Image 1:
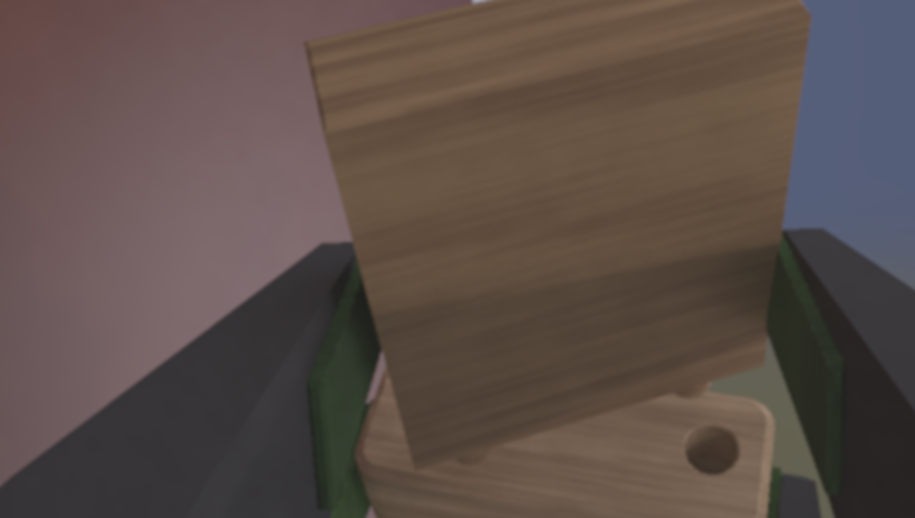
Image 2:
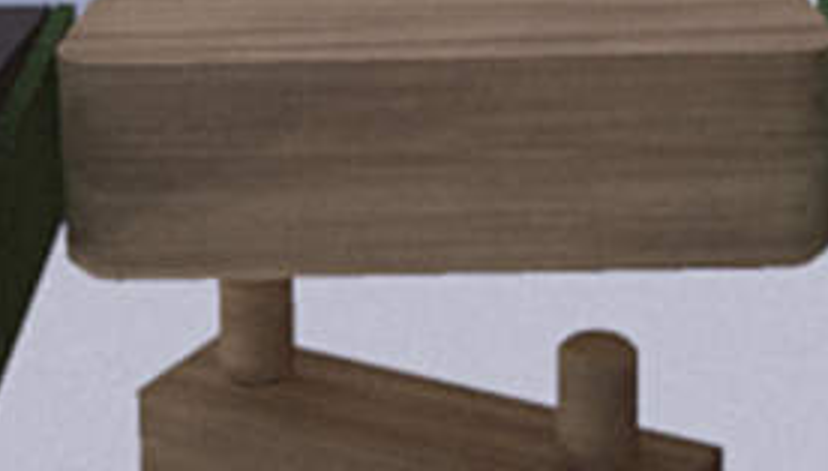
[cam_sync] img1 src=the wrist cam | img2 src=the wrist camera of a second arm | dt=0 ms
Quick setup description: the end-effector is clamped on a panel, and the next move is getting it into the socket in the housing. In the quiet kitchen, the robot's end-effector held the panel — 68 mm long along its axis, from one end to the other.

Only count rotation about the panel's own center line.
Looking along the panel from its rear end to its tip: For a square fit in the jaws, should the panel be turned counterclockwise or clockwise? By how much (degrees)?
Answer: 15.8 deg clockwise
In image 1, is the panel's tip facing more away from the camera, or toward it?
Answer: Away
